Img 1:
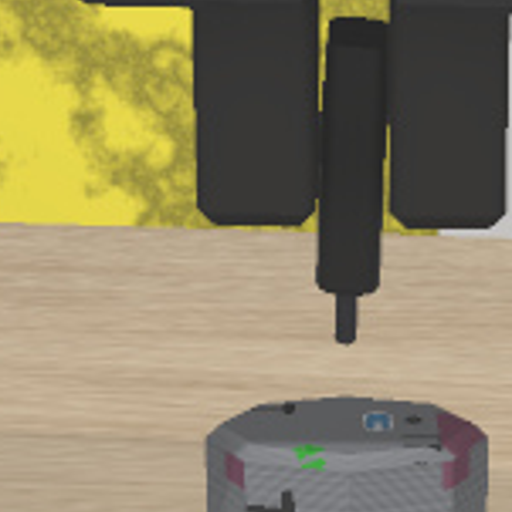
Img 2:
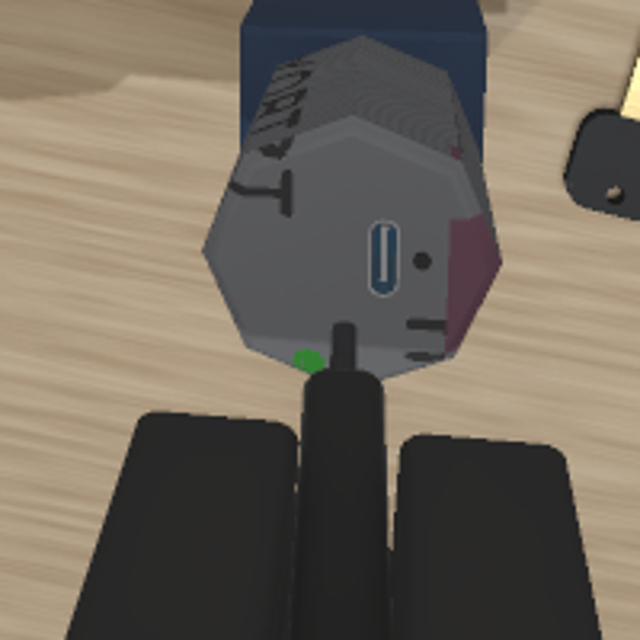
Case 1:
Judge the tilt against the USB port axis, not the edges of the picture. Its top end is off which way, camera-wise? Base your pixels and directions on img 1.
Toward the camera.
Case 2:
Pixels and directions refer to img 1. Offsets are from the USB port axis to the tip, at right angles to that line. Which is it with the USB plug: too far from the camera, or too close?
Too close to the camera, 3 mm.
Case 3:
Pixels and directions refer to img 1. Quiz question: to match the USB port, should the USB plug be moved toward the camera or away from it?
Away from it
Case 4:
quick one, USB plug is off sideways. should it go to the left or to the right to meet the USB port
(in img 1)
to the right
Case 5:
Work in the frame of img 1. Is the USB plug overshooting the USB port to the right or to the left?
left
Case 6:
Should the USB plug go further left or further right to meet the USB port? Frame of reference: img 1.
right
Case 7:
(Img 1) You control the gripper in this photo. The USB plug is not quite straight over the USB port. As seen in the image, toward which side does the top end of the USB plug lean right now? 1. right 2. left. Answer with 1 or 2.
1
